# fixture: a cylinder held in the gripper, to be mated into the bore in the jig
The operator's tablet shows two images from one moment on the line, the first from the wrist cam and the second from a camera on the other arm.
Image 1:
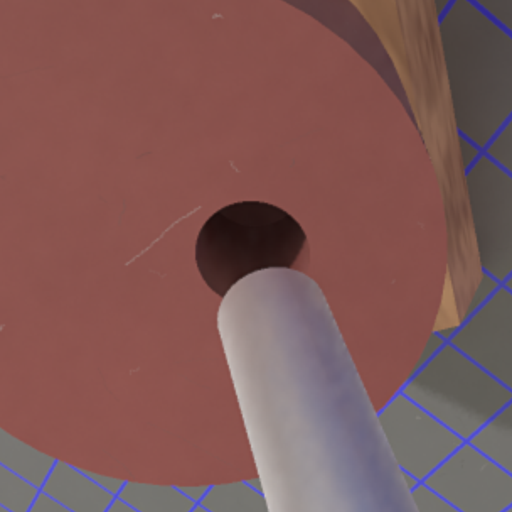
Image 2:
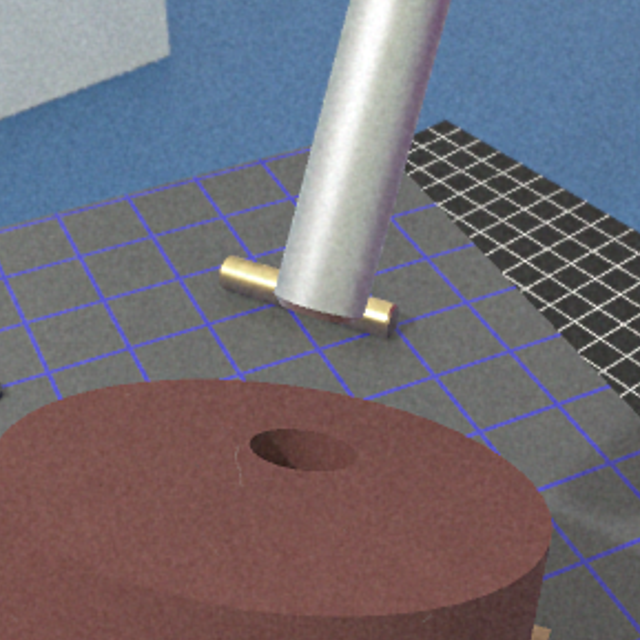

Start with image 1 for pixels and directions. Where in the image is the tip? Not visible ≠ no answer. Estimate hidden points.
(271, 311)

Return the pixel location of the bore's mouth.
(253, 255)

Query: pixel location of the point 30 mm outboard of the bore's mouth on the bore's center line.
(252, 325)

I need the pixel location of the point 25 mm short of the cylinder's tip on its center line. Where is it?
(298, 388)

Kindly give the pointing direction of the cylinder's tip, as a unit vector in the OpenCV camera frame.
[-0.27, -0.64, 0.72]

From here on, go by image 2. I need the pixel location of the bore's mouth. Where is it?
(303, 449)

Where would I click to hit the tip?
(316, 312)

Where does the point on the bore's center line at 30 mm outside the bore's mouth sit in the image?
(320, 322)

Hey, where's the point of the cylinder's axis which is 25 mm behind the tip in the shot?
(346, 202)

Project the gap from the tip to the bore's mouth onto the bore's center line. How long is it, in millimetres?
31 mm

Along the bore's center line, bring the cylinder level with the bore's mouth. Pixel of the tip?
(299, 441)

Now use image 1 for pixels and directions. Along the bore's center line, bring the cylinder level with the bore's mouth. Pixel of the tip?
(269, 241)

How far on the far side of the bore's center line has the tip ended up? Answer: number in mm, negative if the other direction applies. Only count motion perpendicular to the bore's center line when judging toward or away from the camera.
-3

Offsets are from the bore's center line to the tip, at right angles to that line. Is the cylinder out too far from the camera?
No

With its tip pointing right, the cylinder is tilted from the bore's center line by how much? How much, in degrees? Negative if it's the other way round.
-10.0

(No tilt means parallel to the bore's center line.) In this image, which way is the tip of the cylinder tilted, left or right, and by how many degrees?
Left, 10.0 degrees

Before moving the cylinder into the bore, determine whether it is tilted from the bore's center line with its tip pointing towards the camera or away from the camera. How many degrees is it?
2.6 degrees towards

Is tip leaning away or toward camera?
toward

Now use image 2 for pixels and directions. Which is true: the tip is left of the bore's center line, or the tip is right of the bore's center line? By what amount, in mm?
1 mm left

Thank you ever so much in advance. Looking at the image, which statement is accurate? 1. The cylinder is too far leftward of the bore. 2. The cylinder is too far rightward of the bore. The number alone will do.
1

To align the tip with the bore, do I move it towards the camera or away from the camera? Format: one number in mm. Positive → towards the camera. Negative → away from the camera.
5
